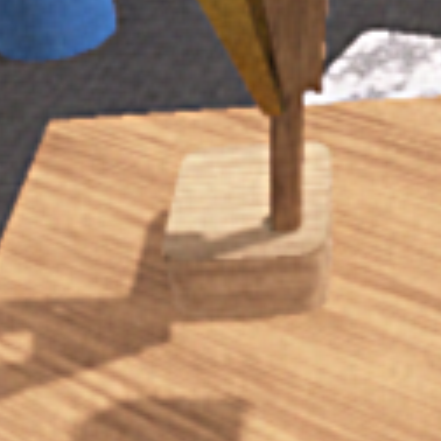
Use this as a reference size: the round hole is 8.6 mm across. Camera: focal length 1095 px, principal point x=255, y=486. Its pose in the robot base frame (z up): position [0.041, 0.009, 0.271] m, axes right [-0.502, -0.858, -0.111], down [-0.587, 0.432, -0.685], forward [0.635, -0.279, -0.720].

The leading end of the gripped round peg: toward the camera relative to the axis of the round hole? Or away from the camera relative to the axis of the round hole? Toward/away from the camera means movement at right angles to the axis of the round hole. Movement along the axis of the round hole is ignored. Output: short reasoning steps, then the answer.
Tip at x=286, y=222, round hole at x=277, y=221
Gap along the axis ≈ 1.4 mm
Pushed straight in, it lands at x=286, y=227
Its miss has a component of 6.9 px toward the camera
Scale that way ≈ 2.14 px/mm
Offset = 6.9 / 2.14 = 3.2 mm
Final answer: Toward

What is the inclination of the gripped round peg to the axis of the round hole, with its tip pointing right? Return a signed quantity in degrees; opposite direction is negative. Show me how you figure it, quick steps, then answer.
Tip at x=286, y=222
50 mm back along its center line: x=287, y=49
If it were straight, that would be at x=266, y=32
The difference has a component of 18.3 px right
At about 4.49 px/mm, that's 18.3 / 4.49 = 4.1 mm
Its top leans asin(4.1 / 50) = 5° that way, so its tip points left
Final answer: -5

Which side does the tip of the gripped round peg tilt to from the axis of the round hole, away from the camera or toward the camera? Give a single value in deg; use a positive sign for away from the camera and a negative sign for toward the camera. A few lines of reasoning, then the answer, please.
If it were straight, the gripped round peg would be seen about 57° from end-on
It's seen about 48° from end-on
Its top leans 57 - 48 = 9° toward the camera, so its tip points away from the camera
Final answer: 9

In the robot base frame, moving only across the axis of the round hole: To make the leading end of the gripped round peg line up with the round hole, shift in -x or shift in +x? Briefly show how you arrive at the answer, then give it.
Move right ≈ -2.3 mm, along [-0.47, -0.88, 0.00]
Move away from the camera ≈ 3.2 mm, along [0.88, -0.47, 0.00]
x: -2.3 × -0.47 + 3.2 × 0.88 = 3.9 mm
Final answer: +x

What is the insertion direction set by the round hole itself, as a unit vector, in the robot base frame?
[0.00, 0.00, -1.00]

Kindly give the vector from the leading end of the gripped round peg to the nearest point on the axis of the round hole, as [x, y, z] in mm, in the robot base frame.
[3.9, 0.5, 0.0]

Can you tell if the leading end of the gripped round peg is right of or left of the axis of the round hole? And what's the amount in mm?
Right, 2.3 mm

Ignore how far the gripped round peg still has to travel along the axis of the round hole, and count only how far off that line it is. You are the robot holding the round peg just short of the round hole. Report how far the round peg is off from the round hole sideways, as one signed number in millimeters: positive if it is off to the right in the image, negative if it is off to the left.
+2.3 mm

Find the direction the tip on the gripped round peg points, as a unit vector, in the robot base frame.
[0.18, 0.00, -0.98]

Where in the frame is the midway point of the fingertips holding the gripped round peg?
x=289, y=83

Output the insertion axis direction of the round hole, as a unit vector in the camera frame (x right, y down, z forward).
[0.11, 0.68, 0.72]
